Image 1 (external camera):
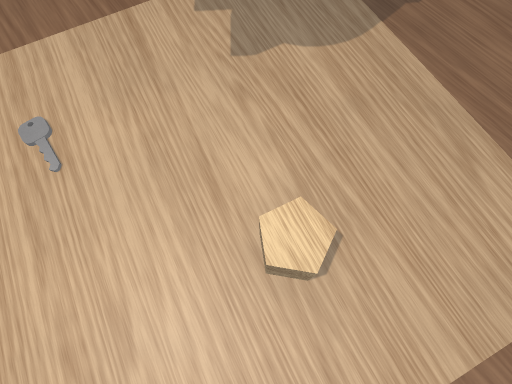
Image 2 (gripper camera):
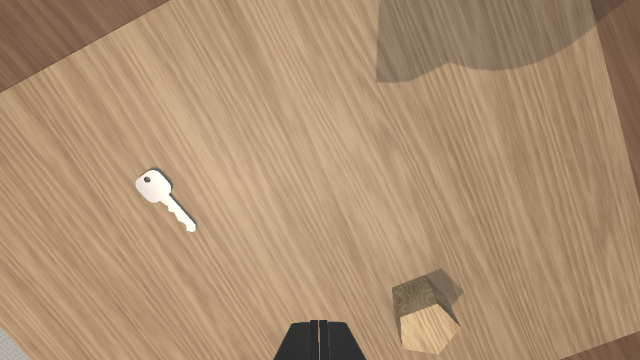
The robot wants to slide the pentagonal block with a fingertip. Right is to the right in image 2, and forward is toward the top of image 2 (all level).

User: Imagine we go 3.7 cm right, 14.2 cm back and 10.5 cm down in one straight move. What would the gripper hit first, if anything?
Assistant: Nothing
